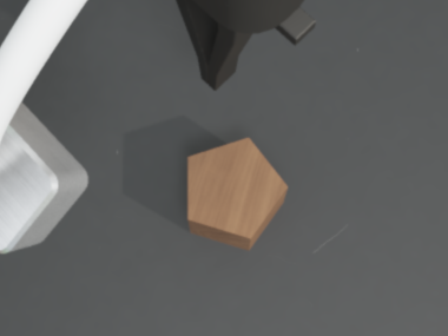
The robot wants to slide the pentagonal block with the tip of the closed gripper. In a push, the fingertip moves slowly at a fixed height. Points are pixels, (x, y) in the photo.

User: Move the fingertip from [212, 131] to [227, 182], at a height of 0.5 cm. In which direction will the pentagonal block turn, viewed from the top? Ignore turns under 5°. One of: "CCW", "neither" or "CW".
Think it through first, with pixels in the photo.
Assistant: In the photo, it goes mostly down.
The center of mass is at [232, 195]. Projected to the push's height, it's at [232, 201].
The push's line passes through the center of mass.
Pushing down, through the center of mass, slides it with almost no turn.
Answer: neither
